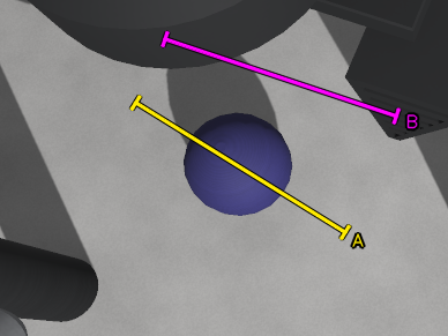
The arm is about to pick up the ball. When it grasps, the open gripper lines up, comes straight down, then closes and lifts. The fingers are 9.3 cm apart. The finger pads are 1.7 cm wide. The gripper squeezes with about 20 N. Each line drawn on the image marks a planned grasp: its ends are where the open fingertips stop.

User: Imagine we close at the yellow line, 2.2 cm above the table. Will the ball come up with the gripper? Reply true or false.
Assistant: true
